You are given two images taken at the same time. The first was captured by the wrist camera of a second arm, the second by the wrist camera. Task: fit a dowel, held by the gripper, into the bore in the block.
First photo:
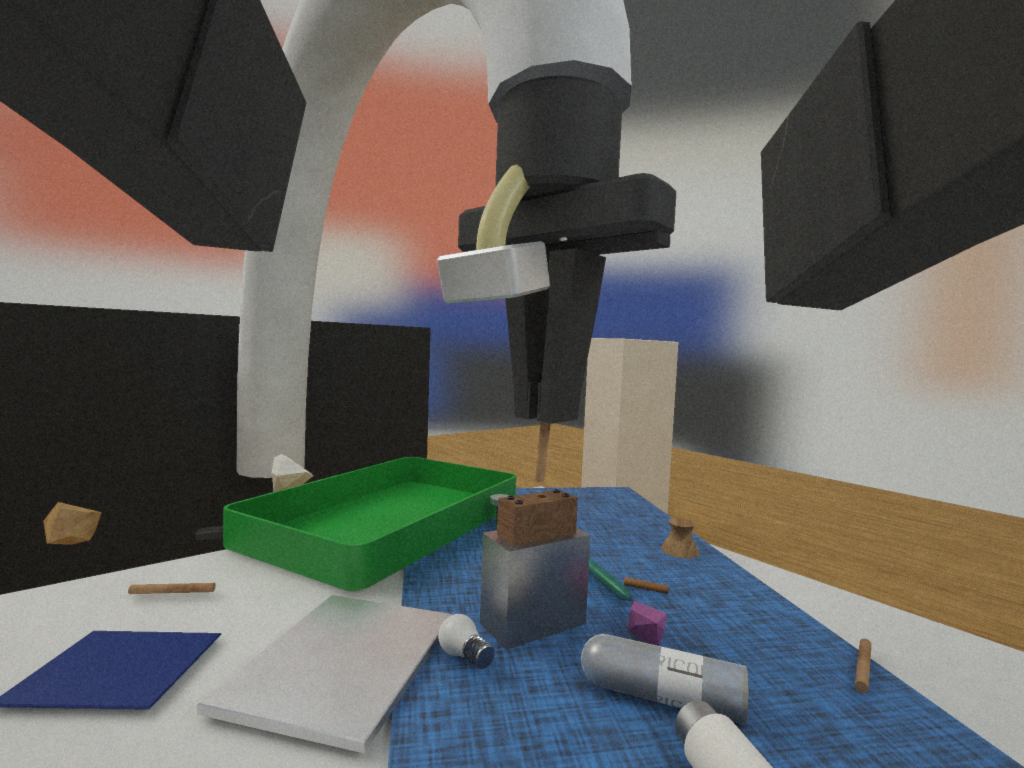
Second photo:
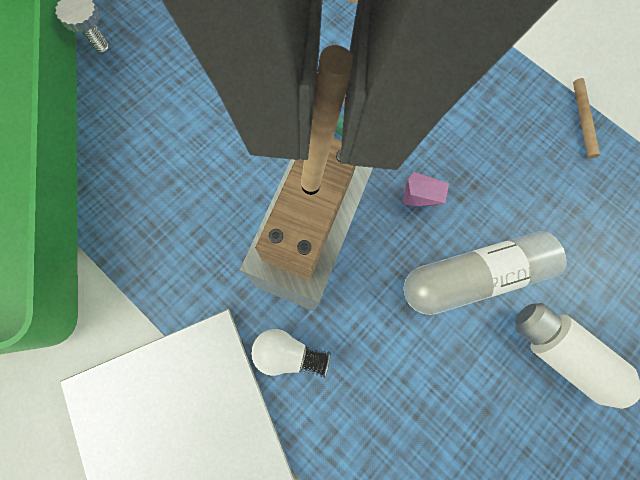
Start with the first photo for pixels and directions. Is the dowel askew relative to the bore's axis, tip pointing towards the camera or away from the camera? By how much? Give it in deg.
1° away

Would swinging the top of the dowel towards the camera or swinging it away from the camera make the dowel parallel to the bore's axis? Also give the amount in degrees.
1° away

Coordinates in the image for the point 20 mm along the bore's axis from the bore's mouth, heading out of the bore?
(543, 462)

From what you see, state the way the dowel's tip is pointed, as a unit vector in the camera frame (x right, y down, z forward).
[-0.10, 0.99, 0.10]

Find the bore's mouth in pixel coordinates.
(541, 496)

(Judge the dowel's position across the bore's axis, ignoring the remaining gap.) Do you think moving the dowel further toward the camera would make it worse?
Yes

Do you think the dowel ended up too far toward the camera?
Yes

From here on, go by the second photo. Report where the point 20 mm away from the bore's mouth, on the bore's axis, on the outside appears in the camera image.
(312, 156)

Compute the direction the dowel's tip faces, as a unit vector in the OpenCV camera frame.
[-0.11, 0.26, 0.96]

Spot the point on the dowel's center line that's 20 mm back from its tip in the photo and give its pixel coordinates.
(318, 147)

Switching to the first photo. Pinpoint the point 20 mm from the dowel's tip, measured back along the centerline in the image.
(543, 447)

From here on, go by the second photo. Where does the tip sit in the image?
(310, 182)

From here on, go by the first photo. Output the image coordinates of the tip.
(539, 480)

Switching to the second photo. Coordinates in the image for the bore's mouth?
(310, 185)

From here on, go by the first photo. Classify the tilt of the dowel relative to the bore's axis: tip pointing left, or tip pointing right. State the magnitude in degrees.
4° left

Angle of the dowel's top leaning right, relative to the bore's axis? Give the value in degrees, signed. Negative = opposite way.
4

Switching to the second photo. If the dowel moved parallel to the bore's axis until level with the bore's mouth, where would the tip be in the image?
(309, 194)

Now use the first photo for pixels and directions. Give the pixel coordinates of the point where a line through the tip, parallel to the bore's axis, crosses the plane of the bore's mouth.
(538, 497)
